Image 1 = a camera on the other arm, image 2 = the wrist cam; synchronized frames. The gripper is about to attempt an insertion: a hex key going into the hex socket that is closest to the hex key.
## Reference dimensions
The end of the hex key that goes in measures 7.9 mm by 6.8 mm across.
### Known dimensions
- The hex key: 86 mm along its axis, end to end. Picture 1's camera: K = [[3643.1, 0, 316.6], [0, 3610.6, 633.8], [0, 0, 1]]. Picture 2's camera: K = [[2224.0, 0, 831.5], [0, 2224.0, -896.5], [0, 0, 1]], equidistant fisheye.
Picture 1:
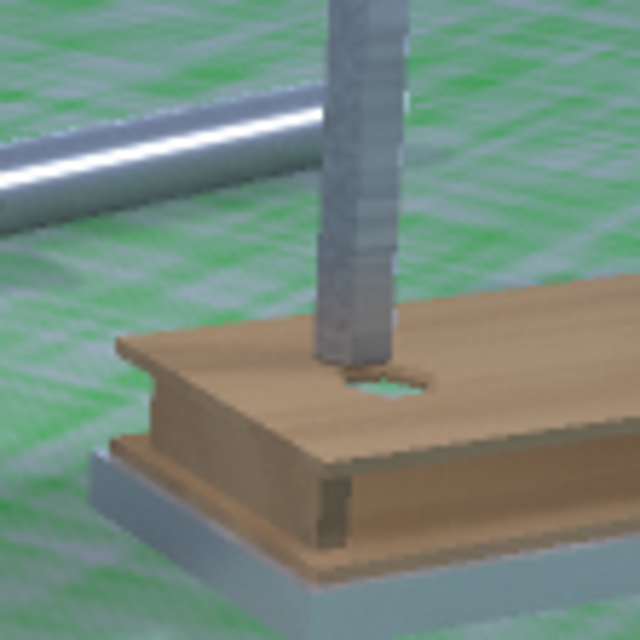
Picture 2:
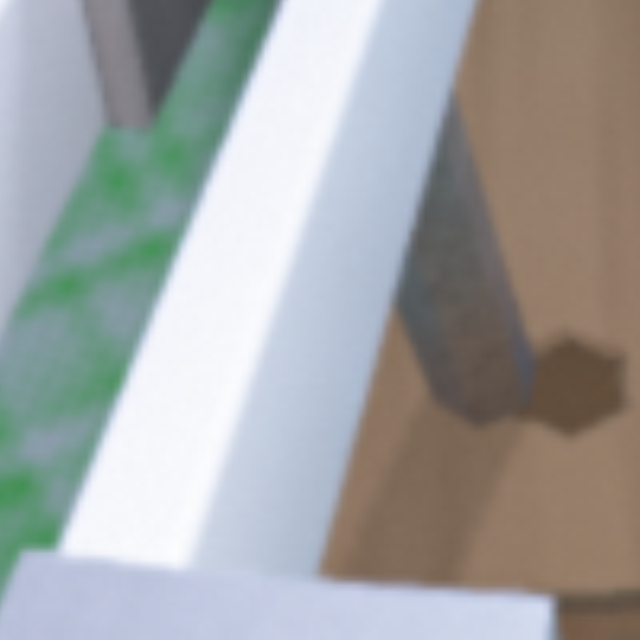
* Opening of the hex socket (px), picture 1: (387, 379)
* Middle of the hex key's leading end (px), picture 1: (352, 357)
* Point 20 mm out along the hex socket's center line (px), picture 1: (404, 157)
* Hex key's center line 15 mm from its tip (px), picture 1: (360, 193)
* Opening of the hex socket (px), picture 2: (568, 383)
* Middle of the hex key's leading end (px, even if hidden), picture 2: (485, 383)
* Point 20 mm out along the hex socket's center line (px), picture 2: (532, 244)
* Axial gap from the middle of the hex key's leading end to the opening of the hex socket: 0.2 mm
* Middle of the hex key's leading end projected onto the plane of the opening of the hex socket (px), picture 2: (485, 384)
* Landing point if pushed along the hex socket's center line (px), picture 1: (352, 359)
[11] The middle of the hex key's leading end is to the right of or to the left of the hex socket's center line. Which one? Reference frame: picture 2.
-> Left
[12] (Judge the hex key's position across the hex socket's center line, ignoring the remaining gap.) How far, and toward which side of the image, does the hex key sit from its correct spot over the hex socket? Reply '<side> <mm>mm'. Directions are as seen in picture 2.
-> left 5.6mm
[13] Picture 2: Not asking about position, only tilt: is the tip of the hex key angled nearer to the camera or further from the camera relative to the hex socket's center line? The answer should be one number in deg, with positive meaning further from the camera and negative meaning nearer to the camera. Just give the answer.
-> +1
